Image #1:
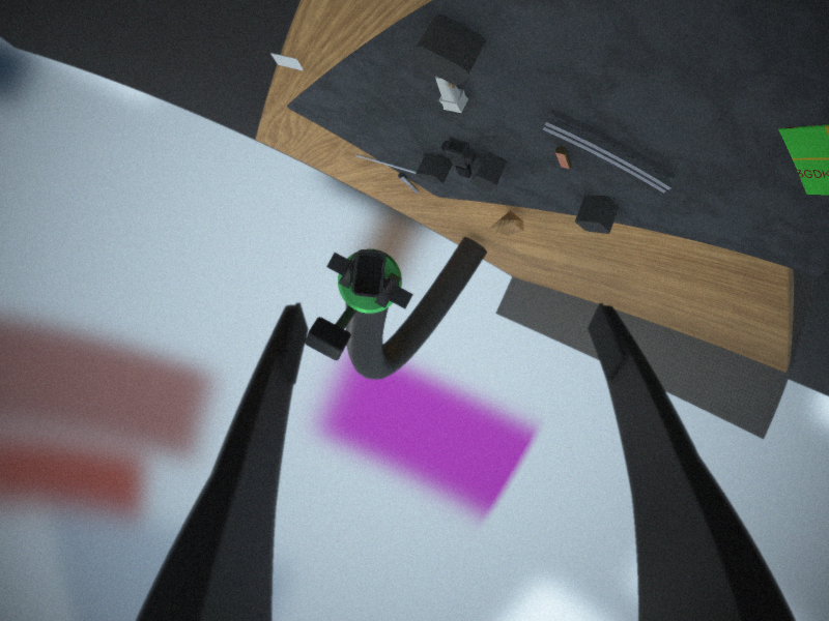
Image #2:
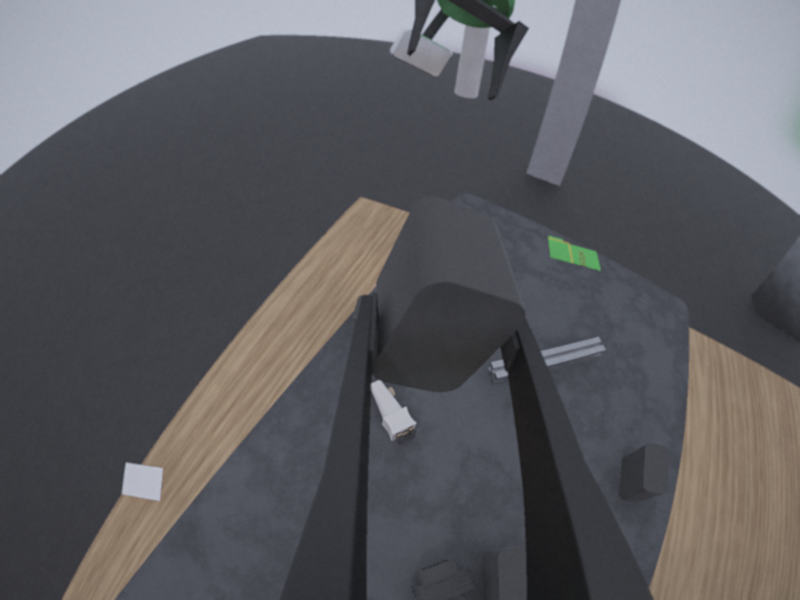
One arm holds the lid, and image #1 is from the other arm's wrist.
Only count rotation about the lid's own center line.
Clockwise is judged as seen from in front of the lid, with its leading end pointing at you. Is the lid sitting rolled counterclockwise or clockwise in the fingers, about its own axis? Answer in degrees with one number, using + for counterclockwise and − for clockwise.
22

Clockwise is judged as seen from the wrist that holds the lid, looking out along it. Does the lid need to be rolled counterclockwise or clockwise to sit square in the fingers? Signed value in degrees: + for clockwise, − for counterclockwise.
-22

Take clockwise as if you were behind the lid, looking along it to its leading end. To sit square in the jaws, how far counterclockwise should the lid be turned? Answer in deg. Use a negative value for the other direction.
22

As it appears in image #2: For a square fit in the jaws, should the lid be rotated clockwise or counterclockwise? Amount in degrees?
counterclockwise, 22°
